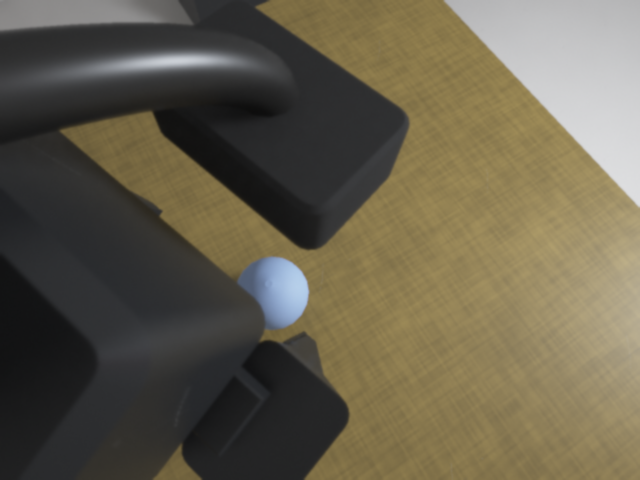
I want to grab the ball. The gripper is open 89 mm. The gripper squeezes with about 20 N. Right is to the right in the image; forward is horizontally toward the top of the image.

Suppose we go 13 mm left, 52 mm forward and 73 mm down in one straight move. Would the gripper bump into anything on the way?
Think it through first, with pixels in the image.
Path of the gripper's tip: (222, 279) to (230, 232)
Height above the table: 133 mm to 59 mm
Nothing is in the way.
Answer: No
